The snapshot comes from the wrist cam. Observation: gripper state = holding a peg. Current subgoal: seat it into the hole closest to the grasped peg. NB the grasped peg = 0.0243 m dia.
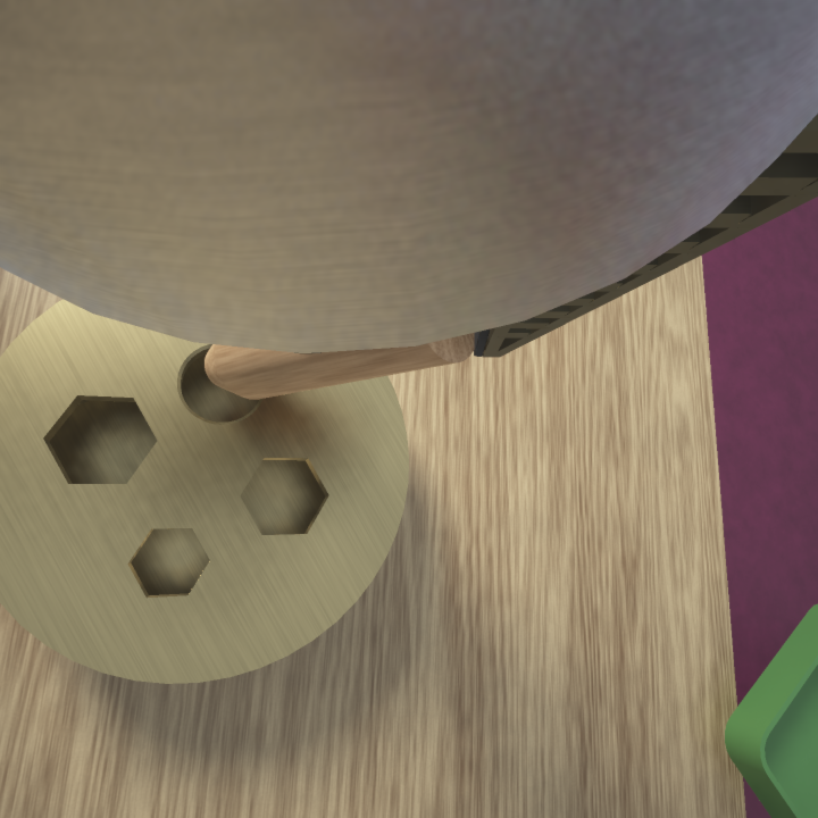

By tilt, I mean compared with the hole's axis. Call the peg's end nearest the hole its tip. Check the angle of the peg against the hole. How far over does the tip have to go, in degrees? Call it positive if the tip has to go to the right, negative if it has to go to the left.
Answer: +31.4°

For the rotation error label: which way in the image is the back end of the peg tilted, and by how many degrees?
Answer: Right, 31.4°

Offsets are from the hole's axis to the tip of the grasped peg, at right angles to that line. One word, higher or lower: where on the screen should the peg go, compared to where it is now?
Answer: lower

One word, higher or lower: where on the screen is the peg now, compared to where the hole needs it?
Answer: higher

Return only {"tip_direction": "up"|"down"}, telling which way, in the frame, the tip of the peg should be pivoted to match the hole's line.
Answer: {"tip_direction": "down"}

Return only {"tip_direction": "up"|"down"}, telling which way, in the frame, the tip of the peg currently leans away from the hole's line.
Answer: {"tip_direction": "up"}
